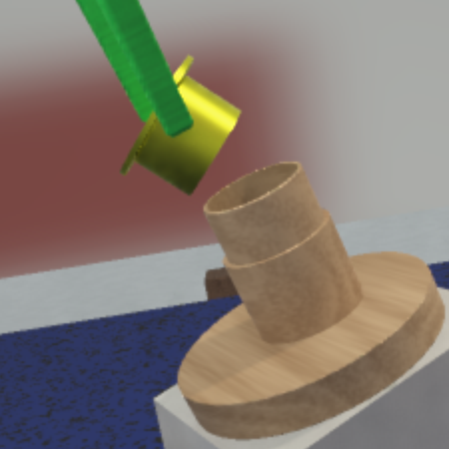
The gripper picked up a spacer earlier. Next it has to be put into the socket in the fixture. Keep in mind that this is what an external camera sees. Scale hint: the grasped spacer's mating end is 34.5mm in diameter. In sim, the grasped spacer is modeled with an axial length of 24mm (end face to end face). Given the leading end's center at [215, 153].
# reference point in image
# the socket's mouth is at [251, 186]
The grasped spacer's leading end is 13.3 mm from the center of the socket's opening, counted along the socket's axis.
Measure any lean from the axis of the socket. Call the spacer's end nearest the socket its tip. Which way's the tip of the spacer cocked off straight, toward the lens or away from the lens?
Toward
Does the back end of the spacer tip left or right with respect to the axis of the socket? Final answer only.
Left
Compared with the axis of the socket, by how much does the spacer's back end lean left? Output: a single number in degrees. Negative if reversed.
32
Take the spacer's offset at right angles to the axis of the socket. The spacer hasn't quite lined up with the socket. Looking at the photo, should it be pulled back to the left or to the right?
It should be pulled back to the right.
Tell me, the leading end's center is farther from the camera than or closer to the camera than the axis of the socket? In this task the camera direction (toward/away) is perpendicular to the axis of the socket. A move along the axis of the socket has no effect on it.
Farther
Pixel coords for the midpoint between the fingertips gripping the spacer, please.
[167, 124]
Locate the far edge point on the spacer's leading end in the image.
[216, 148]
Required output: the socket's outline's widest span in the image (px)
101 px
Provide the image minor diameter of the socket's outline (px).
25 px
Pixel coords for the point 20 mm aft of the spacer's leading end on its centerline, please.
[165, 121]
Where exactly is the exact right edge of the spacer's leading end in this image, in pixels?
[241, 111]
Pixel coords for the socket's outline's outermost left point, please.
[206, 208]
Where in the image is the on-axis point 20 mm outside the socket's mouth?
[226, 133]
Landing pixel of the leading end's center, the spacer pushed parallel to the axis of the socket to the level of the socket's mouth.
[231, 188]
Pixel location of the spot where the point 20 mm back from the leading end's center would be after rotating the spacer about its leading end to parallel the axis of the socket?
[189, 100]
